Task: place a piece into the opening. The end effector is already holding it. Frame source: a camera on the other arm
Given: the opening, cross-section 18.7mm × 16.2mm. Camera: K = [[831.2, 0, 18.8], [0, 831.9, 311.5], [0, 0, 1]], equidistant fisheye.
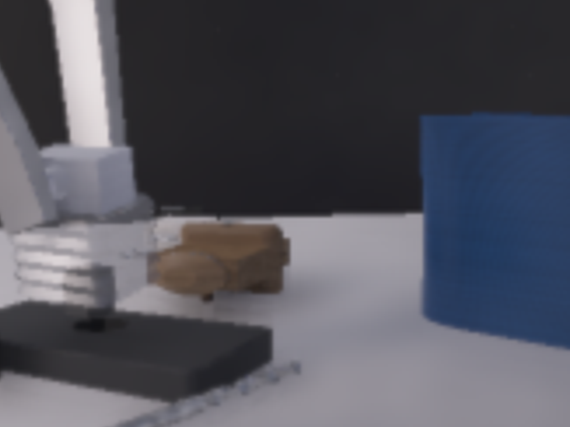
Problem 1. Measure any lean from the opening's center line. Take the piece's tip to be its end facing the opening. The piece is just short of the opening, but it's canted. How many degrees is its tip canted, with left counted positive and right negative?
-3°
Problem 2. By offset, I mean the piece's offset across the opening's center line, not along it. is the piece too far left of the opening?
yes
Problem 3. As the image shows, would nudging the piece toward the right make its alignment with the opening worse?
No
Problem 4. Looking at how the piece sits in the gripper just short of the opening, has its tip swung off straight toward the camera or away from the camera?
Its tip has swung 8° away from the camera.
